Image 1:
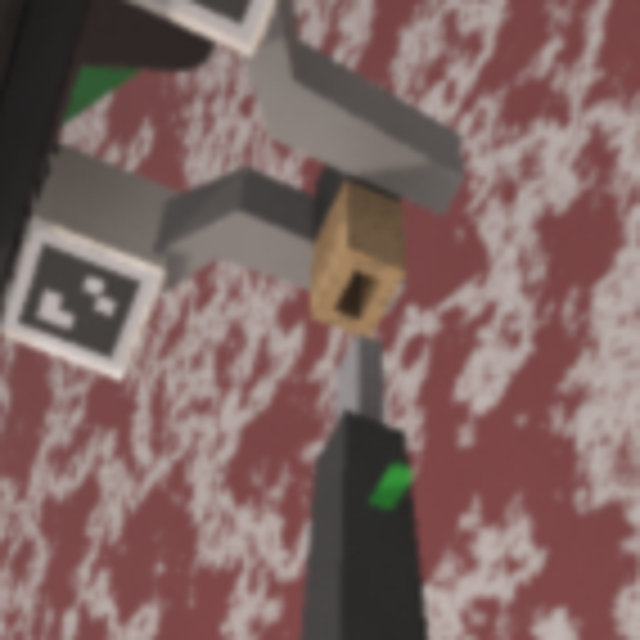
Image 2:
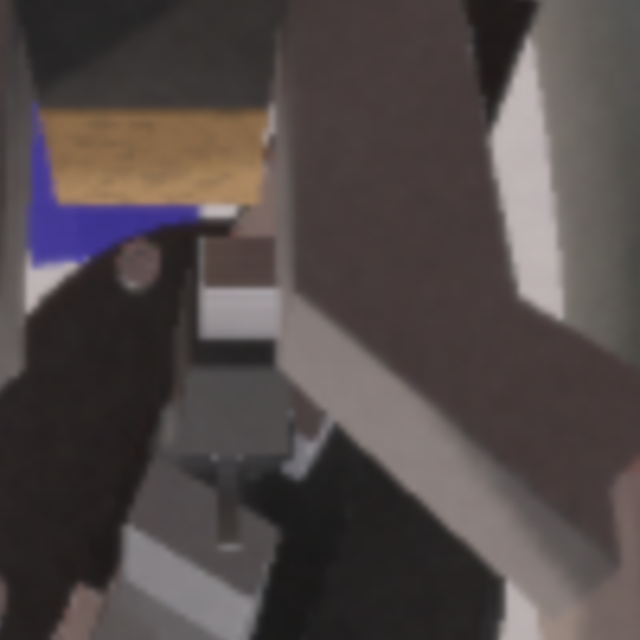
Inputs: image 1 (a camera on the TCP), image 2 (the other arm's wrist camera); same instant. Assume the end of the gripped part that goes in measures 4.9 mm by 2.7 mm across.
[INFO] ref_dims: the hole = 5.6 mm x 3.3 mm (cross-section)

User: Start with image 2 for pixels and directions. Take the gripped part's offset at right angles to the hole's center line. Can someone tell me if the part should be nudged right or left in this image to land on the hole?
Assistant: It should be nudged left.

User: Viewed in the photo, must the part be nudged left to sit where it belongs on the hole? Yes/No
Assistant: Yes

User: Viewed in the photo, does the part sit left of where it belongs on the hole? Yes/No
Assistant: No

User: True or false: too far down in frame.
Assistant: True

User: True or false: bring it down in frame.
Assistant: False
